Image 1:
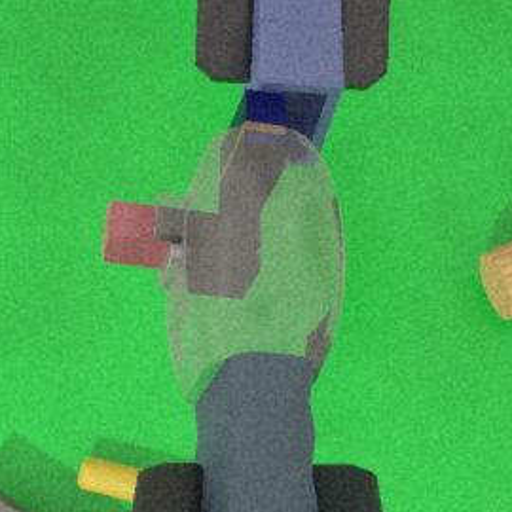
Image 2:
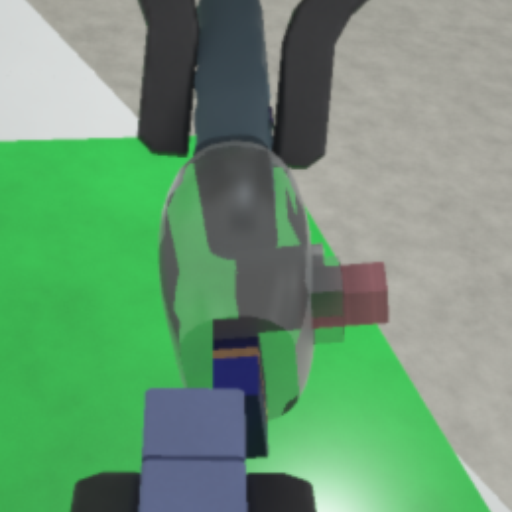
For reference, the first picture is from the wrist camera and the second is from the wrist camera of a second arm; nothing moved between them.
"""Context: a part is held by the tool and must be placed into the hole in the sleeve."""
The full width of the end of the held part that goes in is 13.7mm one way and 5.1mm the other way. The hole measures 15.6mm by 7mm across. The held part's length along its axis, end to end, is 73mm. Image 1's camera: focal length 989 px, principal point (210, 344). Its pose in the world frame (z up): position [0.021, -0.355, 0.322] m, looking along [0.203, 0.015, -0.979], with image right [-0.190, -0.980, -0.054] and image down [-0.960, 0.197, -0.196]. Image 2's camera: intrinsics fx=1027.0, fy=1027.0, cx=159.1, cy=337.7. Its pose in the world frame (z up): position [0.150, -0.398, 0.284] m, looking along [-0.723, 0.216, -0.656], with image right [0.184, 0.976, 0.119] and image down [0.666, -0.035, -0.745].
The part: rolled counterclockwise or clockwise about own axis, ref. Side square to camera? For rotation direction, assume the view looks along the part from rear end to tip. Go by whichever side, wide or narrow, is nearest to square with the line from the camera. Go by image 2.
clockwise
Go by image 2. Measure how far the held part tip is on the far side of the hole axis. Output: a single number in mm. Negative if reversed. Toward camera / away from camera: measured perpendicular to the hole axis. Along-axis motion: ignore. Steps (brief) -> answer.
Image 2: tip at (241, 428), hole at (194, 435)
Image 1: tip at (251, 120), hole at (289, 127)
Let g be the gap along the axis, d the offset away from image 2's camera, and s the offset to the right in image 2
s ≈ 5.4 mm
In image 2 it looks 0.8 mm out along the axis: 0.84 g - 0.55 d + 0.01 s = 0.8
In image 1 it looks -1.1 mm out along the axis: 0.83 g + 0.55 d - 0.11 s = -1.1
Solving: g = 0.1 mm, d = -1.1 mm
Answer: -1.1
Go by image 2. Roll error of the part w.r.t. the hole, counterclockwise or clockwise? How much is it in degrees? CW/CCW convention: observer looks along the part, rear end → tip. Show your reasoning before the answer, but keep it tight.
Across its tip, its midline runs from (220, 430) to (263, 427)
Matched to the hole, that would run from (220, 428) to (263, 428)
So it's rolled about 7° clockwise
Answer: clockwise, 7°
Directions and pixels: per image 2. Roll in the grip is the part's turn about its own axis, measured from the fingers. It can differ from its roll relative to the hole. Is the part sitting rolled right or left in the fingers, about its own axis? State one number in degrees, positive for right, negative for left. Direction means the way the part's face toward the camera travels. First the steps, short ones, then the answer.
Across its tip, its midline runs from (220, 430) to (263, 427)
Square in the fingers, that would run from (220, 426) to (262, 430)
So it's rolled about 15° left
Answer: -15
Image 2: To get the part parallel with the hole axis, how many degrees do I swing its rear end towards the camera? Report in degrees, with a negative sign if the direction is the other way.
0
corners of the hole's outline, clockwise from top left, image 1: (272, 90), (327, 94), (305, 160), (255, 157)
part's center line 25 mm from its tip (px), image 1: (250, 294)
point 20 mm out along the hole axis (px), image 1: (291, 263)
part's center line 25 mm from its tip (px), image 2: (238, 266)
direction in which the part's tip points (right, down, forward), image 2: [-0.03, 0.78, -0.62]
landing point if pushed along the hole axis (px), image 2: (241, 429)
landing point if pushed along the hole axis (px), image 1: (251, 119)
